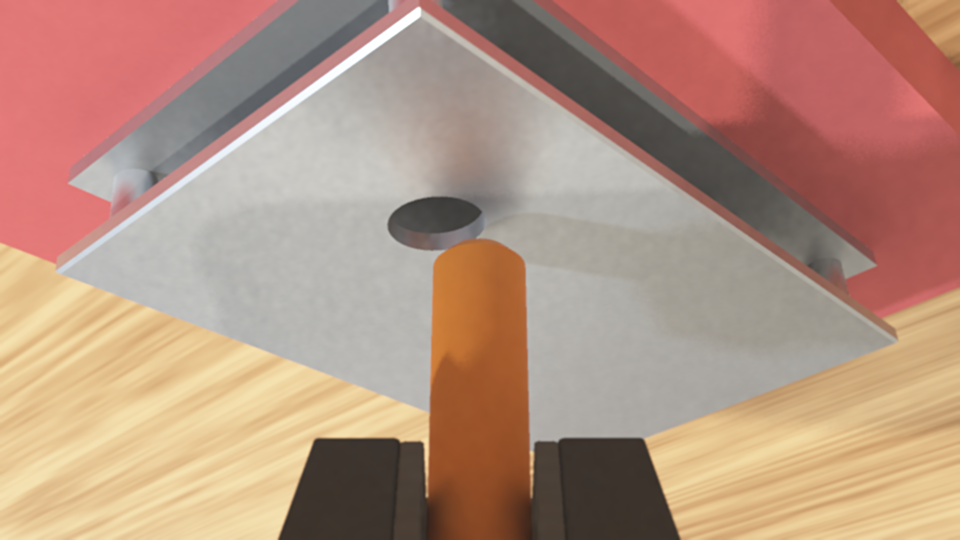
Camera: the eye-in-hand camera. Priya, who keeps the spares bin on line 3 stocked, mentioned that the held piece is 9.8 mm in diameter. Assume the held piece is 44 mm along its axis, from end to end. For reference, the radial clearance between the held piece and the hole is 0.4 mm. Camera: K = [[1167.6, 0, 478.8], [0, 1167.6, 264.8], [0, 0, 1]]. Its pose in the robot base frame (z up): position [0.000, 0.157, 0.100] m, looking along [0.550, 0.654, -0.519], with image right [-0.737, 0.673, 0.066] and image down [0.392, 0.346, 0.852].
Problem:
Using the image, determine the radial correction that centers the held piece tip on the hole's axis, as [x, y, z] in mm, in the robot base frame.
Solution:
[2.3, -4.0, 0.0]
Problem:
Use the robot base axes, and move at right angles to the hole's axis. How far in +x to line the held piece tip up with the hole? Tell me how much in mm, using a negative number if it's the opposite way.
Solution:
2.3
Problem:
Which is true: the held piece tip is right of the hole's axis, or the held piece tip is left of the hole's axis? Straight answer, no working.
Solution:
right
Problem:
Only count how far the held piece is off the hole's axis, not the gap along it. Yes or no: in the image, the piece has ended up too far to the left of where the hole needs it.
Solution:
No
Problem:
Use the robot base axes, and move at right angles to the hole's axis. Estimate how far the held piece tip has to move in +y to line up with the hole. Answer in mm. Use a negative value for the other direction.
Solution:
-4.0
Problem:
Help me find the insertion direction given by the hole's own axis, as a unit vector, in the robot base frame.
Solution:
[0.00, 0.00, -1.00]
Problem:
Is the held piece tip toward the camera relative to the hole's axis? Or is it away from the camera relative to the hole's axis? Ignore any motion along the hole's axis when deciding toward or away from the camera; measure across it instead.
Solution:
away
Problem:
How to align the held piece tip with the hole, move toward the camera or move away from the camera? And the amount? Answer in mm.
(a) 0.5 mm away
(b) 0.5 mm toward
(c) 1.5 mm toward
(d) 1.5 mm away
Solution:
c
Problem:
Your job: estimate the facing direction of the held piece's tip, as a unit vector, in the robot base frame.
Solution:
[-0.05, 0.05, -1.00]
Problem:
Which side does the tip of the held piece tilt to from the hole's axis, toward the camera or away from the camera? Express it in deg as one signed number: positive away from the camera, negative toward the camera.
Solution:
0
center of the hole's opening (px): (436, 224)
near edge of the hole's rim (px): (433, 196)
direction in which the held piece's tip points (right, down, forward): [0.00, -0.85, 0.52]
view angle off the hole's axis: 57°
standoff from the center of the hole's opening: 3.2 mm
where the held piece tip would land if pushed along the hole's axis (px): (477, 229)
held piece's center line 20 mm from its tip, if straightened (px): (492, 428)
